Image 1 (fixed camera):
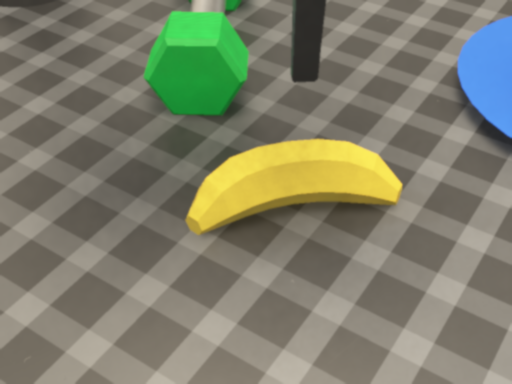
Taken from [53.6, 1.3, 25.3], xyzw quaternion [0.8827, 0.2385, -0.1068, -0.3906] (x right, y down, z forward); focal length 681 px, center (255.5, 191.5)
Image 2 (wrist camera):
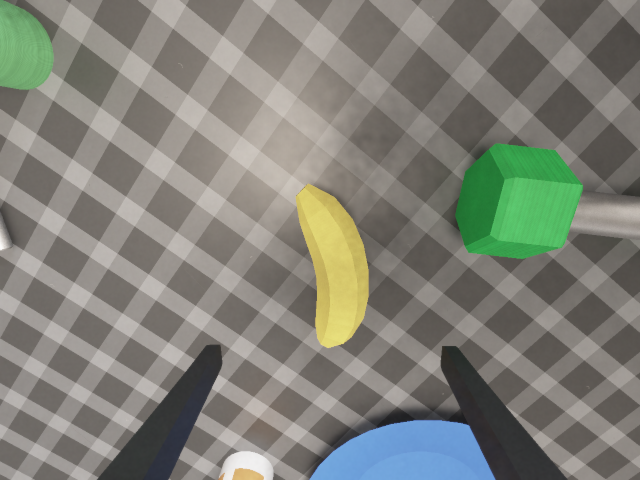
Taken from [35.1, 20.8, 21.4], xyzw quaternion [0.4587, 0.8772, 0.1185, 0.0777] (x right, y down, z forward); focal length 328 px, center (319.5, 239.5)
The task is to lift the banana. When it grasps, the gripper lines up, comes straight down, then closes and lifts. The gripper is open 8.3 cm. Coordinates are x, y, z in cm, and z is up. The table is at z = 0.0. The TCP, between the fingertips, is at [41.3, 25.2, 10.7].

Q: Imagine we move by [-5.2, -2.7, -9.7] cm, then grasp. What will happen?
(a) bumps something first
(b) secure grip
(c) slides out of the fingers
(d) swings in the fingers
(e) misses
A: e
